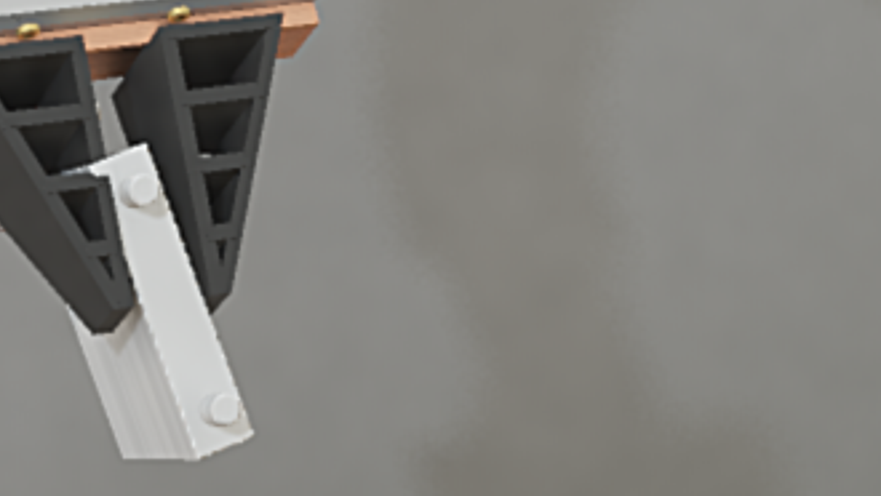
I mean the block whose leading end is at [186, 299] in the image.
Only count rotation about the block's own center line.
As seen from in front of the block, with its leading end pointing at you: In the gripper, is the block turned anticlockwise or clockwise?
anticlockwise
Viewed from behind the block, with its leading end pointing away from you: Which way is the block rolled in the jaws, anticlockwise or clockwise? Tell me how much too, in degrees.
clockwise, 13.0 deg
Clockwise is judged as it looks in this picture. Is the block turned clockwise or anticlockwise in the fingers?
anticlockwise
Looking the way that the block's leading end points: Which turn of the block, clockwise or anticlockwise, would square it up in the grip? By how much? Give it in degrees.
anticlockwise, 13.0 deg
